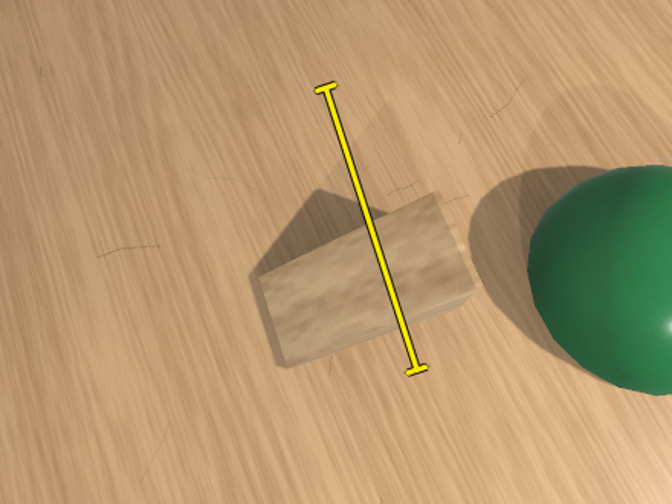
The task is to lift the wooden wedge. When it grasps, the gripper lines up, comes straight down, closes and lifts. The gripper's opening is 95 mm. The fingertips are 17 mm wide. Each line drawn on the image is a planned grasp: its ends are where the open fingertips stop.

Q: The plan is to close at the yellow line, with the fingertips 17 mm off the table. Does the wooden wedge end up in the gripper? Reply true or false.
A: true
